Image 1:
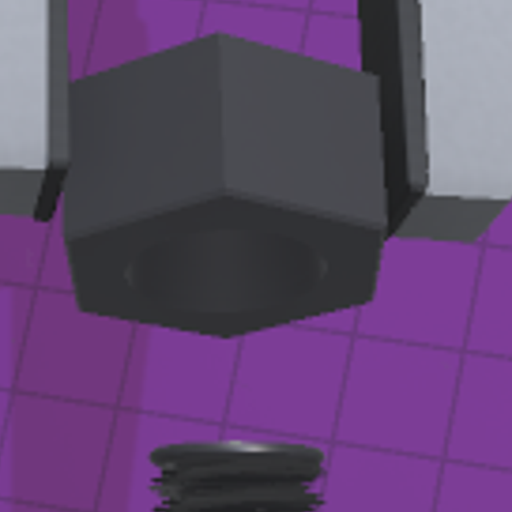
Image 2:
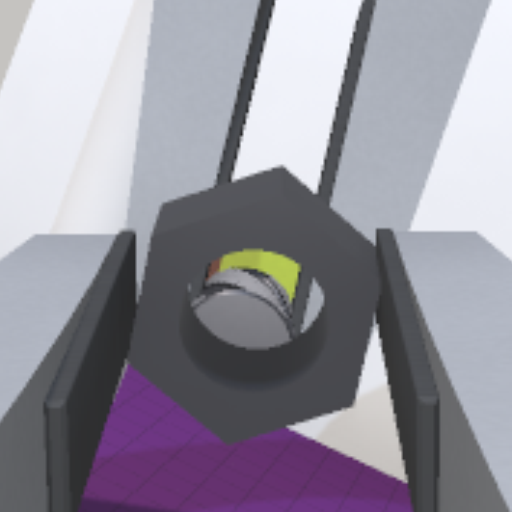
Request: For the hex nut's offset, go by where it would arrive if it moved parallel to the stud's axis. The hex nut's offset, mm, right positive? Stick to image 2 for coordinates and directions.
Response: 2.3 mm

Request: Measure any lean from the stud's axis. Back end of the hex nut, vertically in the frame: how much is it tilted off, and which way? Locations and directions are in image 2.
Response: 13°, down

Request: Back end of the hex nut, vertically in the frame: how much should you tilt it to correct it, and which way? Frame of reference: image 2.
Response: 13°, up

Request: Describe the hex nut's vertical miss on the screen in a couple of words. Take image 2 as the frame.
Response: Too far up

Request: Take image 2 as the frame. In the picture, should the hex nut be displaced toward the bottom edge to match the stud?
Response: Yes
